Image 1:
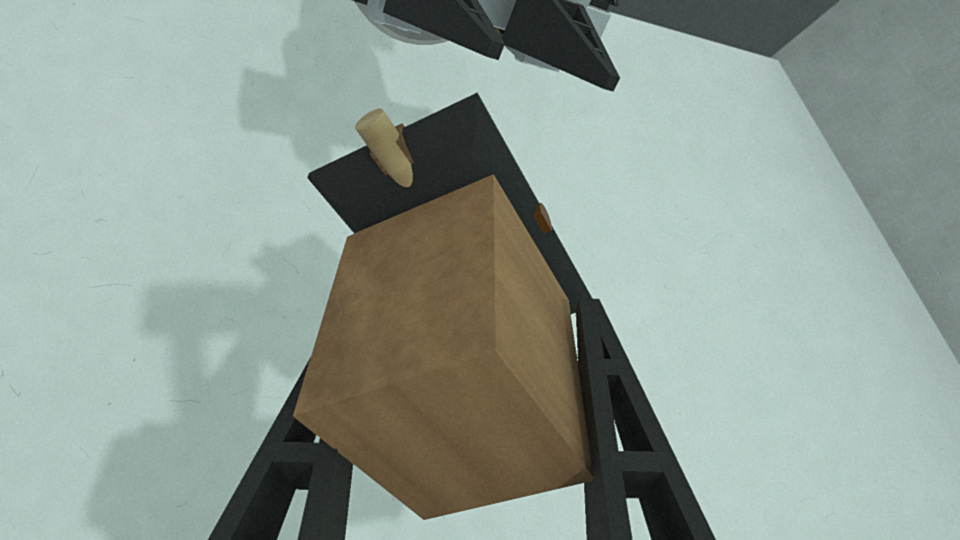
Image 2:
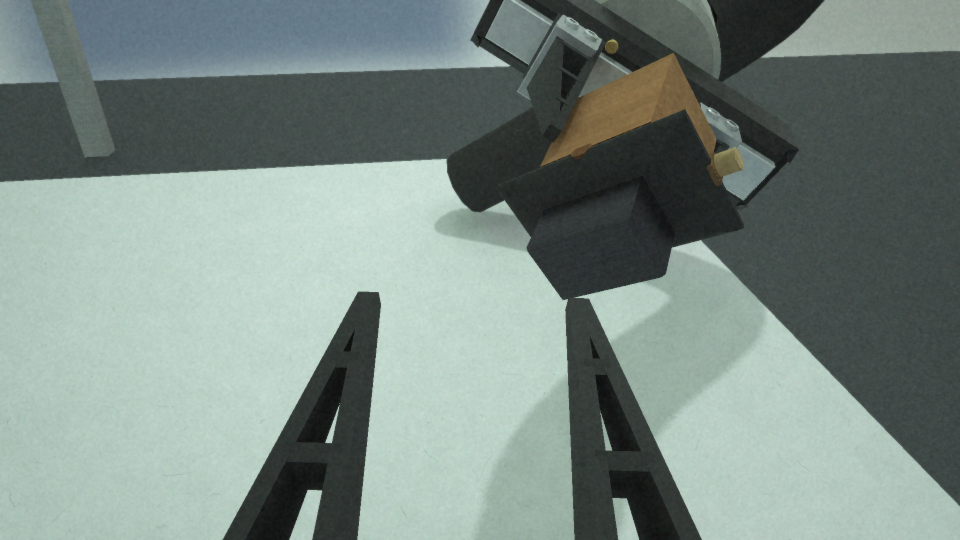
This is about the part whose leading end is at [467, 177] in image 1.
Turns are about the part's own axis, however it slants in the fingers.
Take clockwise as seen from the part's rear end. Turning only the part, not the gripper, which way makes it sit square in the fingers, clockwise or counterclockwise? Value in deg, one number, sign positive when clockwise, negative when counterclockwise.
29

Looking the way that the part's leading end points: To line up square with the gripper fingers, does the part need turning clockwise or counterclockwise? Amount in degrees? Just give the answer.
clockwise, 29°

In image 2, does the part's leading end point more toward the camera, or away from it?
toward
